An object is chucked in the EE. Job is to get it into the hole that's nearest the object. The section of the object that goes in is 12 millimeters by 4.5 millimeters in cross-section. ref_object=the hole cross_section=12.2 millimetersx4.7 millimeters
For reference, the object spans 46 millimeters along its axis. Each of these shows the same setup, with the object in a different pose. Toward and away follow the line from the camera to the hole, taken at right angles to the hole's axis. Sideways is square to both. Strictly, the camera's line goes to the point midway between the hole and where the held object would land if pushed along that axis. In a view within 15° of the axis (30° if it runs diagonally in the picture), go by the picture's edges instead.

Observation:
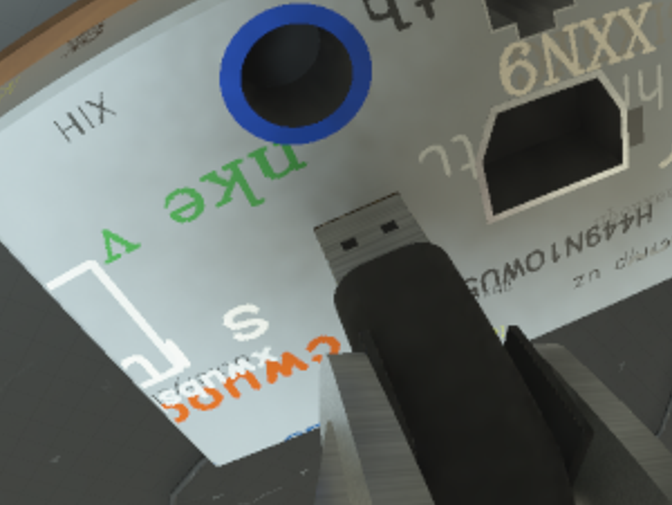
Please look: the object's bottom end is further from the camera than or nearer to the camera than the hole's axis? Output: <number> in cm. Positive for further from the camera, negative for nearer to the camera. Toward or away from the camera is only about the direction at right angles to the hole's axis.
-0.01
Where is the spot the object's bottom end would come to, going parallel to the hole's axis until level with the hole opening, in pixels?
(360, 222)

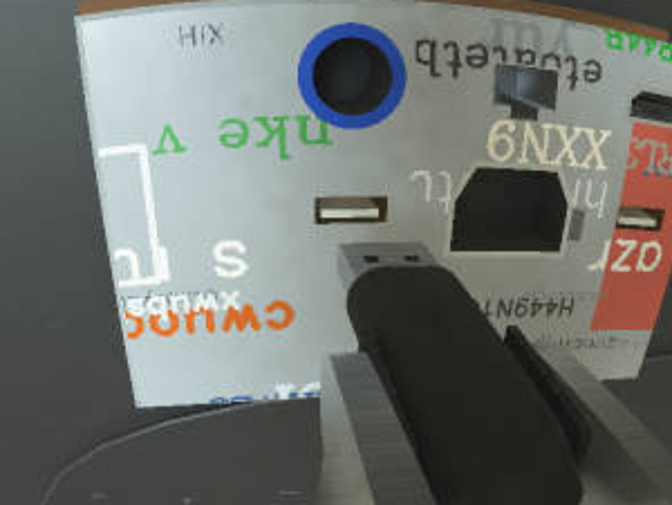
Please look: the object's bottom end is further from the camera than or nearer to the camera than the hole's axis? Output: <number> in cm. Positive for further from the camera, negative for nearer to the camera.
0.00
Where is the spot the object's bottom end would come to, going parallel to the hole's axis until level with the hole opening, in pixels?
(351, 209)

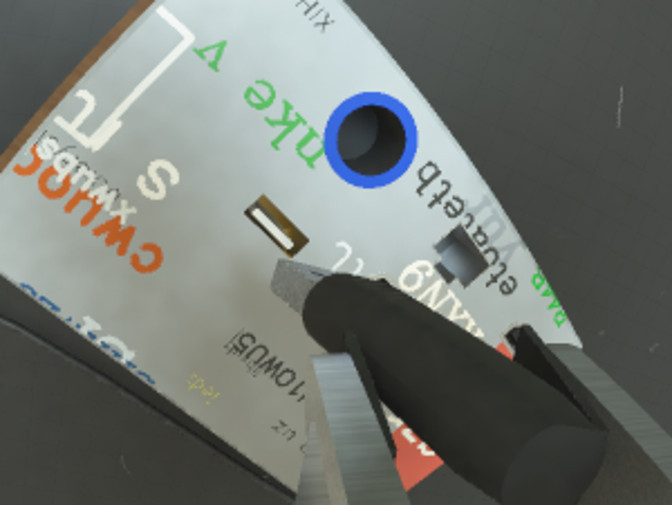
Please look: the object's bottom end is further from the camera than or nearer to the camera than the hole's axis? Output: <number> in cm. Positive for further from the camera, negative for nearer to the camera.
0.00
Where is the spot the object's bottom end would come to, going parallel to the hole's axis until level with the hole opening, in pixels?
(277, 226)

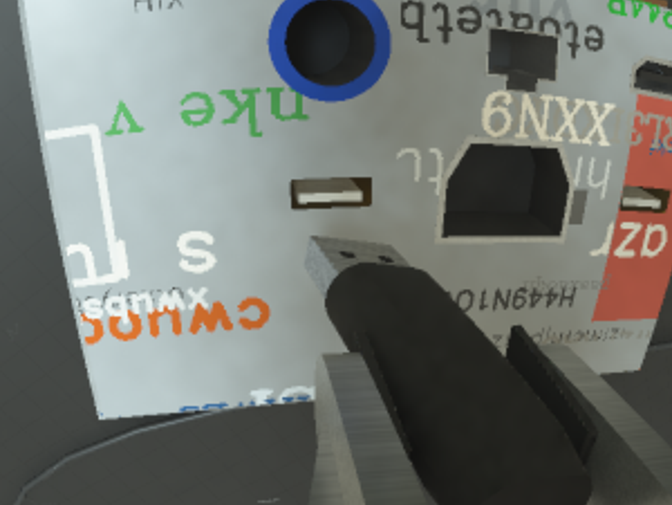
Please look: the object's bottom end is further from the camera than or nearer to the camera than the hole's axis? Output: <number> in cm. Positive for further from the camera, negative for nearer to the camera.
0.43
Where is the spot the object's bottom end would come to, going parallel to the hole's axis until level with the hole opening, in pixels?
(330, 225)

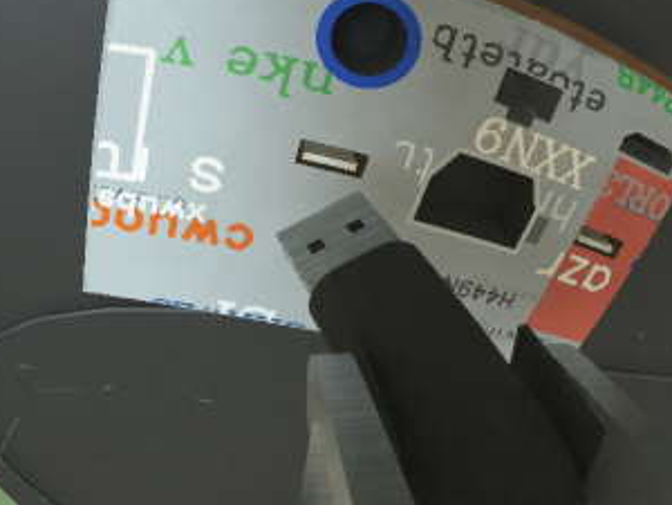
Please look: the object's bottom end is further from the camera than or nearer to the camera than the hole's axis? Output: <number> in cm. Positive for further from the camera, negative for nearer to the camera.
-0.51
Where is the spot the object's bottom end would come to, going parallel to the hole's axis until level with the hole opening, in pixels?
(303, 137)
